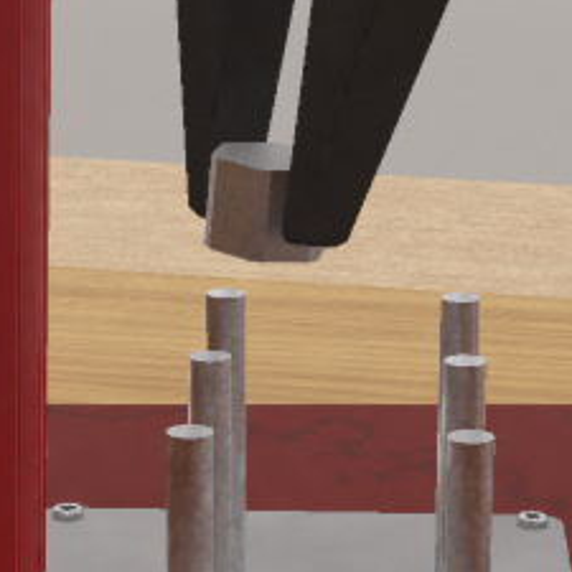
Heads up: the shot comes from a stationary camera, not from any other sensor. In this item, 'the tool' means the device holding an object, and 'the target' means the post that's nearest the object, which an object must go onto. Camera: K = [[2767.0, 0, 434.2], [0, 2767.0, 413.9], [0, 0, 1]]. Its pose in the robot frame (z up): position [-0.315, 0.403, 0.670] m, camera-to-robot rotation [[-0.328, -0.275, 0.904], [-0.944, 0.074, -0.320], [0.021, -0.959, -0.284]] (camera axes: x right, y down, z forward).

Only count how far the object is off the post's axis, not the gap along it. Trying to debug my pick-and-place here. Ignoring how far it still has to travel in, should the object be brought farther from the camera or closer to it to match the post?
Farther

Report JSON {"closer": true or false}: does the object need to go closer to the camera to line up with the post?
{"closer": false}

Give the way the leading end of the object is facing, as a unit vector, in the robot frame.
[0.05, 0.08, -1.00]

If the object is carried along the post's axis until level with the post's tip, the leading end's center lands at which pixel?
[265, 309]

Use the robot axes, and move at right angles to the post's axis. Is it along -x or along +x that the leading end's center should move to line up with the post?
+x

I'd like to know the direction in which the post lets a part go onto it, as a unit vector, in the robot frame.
[0.00, 0.00, -1.00]

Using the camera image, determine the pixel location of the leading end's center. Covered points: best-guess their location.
[265, 247]

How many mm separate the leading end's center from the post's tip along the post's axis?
10 mm

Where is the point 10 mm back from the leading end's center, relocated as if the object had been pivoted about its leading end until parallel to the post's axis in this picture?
[265, 182]

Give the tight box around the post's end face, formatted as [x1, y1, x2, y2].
[206, 288, 245, 297]

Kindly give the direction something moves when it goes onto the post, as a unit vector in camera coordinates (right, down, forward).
[-0.02, 0.96, 0.28]

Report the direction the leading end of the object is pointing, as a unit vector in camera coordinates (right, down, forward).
[-0.11, 0.95, 0.31]

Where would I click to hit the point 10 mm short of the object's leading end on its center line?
[271, 182]

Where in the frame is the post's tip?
[226, 293]

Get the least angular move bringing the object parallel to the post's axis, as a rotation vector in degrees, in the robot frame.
[-4, 3, 0]

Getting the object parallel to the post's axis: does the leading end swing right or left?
right

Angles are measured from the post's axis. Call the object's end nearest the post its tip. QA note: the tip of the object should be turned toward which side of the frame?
Right
